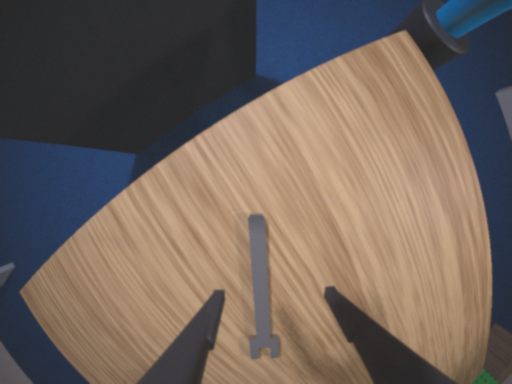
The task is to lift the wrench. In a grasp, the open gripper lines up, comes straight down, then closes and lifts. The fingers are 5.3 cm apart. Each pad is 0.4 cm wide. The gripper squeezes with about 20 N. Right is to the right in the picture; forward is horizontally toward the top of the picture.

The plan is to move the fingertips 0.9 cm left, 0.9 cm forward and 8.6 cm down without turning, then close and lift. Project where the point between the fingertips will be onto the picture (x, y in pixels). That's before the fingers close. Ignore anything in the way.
(257, 235)

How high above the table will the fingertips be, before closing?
0.4 cm

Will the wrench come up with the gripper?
Yes.
